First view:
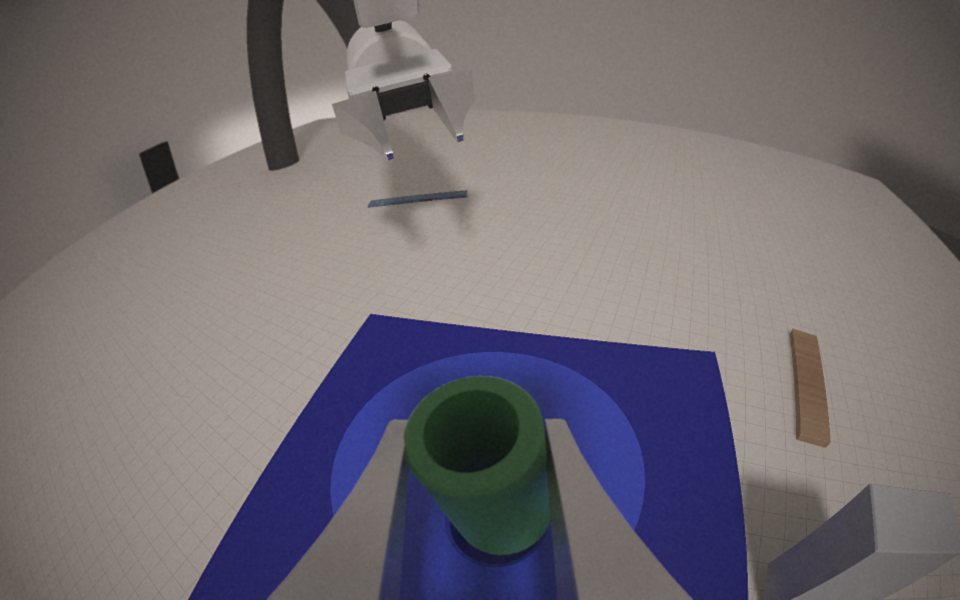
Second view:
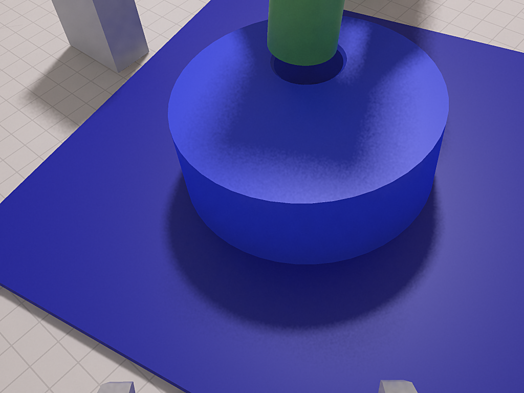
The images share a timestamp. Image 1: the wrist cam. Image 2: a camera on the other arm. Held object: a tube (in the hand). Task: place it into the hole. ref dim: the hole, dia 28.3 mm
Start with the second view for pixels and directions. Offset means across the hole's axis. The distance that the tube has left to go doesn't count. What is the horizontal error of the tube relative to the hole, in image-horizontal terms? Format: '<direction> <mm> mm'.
left 2.3 mm
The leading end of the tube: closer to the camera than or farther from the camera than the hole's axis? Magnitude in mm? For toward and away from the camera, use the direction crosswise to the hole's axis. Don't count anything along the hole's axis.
0.3 mm farther
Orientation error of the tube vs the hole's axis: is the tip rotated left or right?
left
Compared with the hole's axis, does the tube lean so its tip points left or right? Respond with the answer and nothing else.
left
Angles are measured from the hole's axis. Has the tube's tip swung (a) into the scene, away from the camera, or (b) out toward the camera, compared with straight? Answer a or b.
b
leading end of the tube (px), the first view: (503, 509)
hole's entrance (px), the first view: (496, 519)
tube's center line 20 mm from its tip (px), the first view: (492, 482)
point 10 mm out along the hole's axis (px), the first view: (494, 506)
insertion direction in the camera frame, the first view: [0.07, 0.80, 0.59]
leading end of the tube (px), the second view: (302, 44)
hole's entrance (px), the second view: (308, 59)
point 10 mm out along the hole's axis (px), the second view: (307, 38)
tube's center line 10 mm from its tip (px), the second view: (304, 21)
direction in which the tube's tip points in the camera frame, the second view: [-0.04, 0.64, 0.76]
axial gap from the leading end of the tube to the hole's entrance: 7.5 mm
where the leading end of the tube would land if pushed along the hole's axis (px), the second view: (302, 59)
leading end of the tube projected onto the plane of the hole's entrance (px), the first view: (503, 518)
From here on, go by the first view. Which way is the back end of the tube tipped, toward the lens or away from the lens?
Toward the lens
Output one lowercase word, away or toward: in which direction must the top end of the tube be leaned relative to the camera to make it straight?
away
